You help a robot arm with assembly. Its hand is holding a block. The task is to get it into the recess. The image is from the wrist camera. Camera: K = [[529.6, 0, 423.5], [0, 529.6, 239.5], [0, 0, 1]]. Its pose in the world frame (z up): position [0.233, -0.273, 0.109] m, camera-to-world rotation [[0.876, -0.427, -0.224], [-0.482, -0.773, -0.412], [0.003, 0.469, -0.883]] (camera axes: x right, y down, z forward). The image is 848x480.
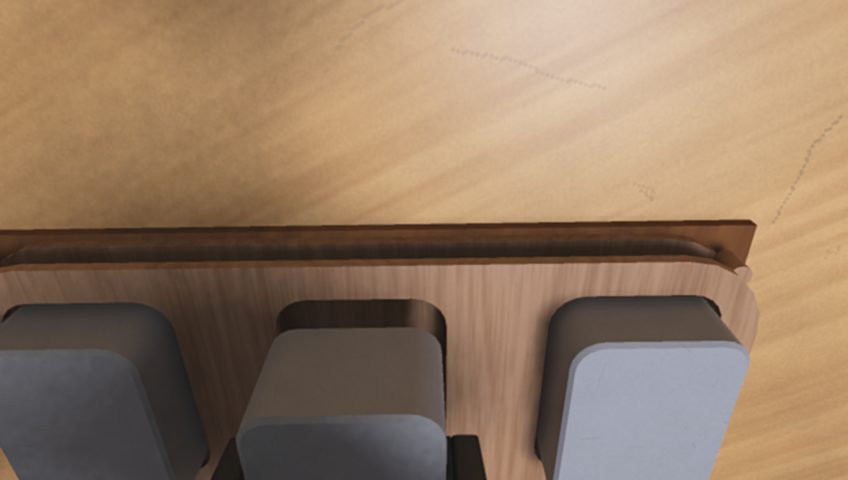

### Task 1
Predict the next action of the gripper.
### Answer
It's lined up and straight, so slide it straight in.
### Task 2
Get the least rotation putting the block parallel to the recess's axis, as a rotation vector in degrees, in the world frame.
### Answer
[0, 0, 0]
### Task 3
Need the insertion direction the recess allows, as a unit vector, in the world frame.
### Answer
[0.00, 0.00, -1.00]
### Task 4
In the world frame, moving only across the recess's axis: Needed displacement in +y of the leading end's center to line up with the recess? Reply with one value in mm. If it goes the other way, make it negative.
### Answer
0
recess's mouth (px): [366, 392]
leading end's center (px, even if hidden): [362, 417]
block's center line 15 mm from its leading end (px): [355, 475]
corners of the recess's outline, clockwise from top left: [270, 300], [447, 298], [445, 468], [301, 470]
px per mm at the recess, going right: 4.3
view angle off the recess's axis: 44.4°
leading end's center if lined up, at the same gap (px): [363, 417]
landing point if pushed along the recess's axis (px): [366, 392]
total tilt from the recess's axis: 0.3°
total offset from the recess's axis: 0 mm
